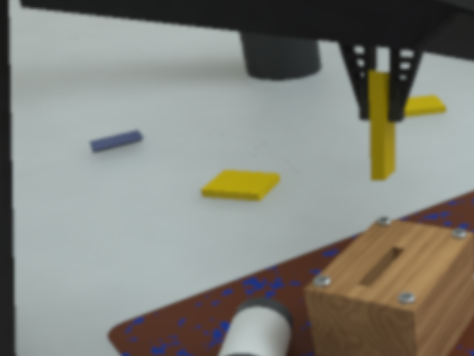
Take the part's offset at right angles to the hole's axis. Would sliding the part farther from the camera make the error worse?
Yes
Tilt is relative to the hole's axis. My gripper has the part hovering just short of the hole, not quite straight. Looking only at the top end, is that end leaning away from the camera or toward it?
Away from the camera.
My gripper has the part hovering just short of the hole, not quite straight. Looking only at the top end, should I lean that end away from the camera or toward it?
Toward the camera.
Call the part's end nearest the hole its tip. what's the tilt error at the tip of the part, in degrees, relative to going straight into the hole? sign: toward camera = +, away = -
+16°
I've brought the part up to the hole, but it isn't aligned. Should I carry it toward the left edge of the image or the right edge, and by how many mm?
The left edge, 4.6 mm
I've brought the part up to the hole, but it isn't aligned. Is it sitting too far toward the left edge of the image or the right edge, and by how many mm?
The right edge, 4.6 mm
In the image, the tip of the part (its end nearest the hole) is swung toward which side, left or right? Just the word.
left
